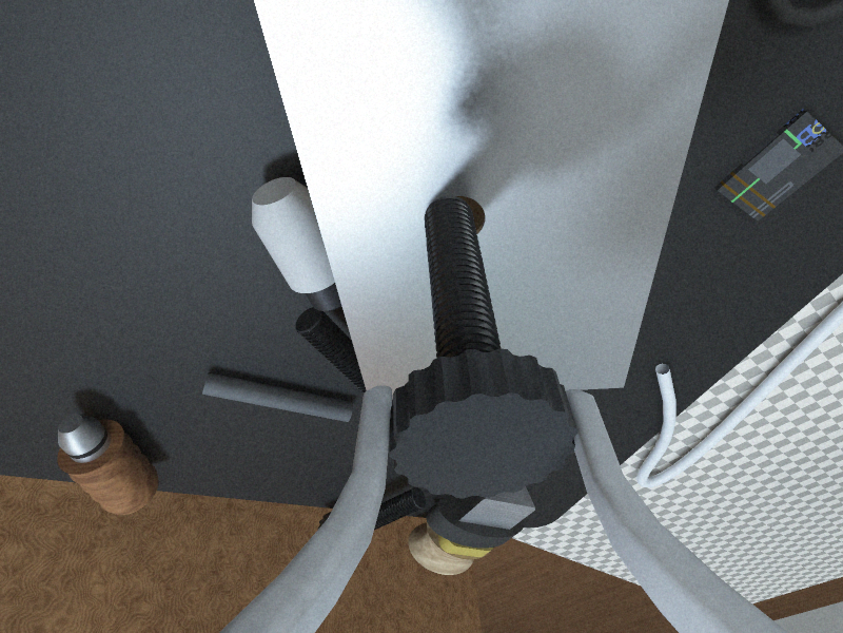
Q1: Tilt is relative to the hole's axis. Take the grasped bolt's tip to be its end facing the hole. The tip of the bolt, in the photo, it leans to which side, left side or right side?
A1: left
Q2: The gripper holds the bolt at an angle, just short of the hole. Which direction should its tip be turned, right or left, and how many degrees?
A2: Right, 4 degrees
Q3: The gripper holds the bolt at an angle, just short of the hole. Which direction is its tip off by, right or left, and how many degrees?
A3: Left, 4 degrees
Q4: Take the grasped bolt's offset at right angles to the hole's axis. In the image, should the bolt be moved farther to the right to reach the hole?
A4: Yes
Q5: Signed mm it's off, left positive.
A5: 2.3 mm
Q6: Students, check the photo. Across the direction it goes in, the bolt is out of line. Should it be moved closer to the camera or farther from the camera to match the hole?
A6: Farther
